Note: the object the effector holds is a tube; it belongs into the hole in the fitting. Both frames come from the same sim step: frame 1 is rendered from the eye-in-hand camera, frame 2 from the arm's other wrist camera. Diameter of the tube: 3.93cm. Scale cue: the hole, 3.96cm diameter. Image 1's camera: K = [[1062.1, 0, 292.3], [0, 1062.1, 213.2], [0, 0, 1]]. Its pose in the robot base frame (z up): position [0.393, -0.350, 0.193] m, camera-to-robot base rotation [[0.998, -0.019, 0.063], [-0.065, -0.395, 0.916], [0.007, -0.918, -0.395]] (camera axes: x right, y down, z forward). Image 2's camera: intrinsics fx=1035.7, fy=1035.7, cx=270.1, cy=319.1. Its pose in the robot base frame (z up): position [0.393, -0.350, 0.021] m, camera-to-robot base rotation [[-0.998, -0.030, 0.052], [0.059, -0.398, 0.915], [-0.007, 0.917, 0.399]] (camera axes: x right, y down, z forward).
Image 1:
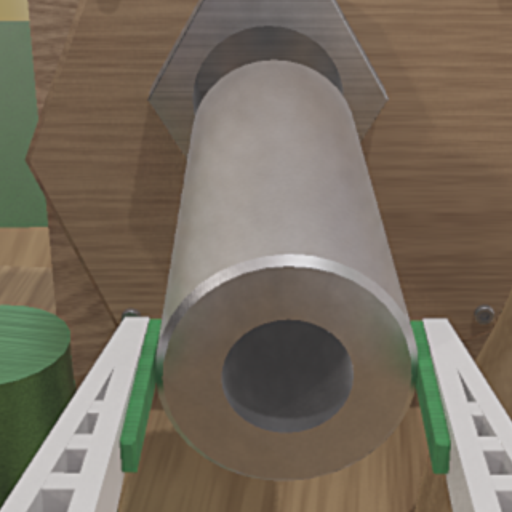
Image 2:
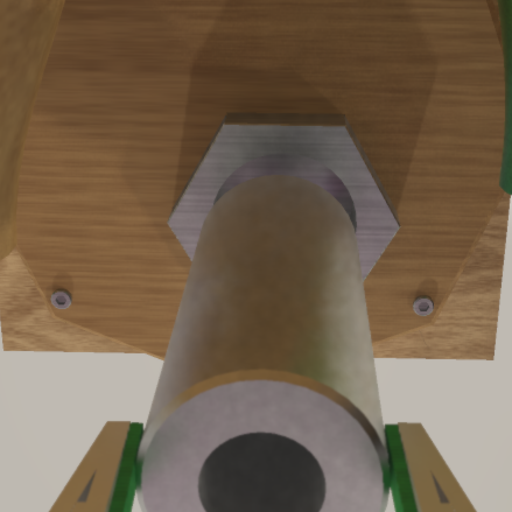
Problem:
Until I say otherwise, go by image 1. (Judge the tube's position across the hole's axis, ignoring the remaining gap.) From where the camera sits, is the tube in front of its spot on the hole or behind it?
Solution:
behind

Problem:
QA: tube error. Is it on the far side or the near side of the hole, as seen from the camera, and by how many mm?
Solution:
Far side, 1.7 mm
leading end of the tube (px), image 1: (273, 139)
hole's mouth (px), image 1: (268, 100)
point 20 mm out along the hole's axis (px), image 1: (269, 124)
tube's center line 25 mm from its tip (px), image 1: (276, 177)
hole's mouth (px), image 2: (283, 224)
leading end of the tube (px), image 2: (277, 252)
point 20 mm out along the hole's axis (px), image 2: (282, 249)
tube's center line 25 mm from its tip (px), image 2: (275, 290)
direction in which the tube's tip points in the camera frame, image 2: [0.03, -0.40, 0.92]
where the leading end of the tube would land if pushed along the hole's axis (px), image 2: (280, 218)
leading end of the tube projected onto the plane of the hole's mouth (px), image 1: (272, 106)

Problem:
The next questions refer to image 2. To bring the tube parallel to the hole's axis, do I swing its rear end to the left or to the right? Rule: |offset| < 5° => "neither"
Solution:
neither
